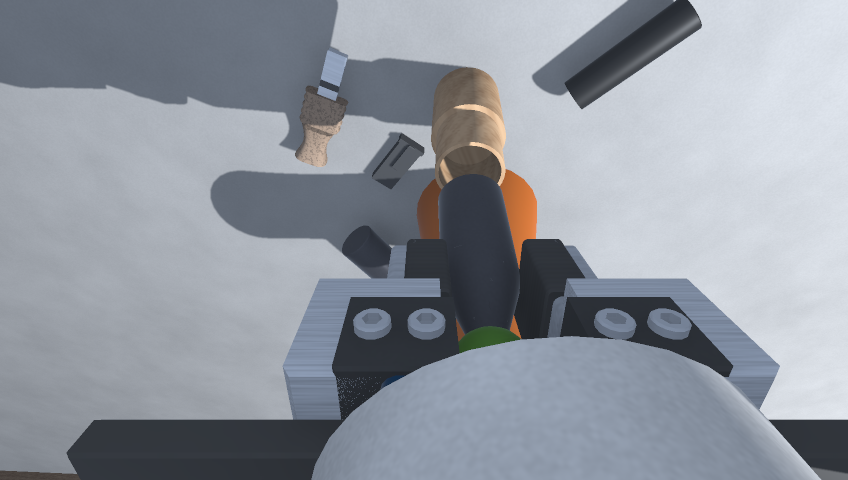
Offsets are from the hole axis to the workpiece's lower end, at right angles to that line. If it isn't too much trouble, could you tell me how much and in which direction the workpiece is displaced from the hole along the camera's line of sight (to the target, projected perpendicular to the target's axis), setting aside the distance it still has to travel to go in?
3 mm away from the camera

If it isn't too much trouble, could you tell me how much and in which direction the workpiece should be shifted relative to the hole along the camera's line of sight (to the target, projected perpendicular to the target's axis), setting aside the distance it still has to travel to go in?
3 mm toward the camera

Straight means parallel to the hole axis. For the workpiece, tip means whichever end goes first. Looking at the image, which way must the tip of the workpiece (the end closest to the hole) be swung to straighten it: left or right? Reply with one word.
right
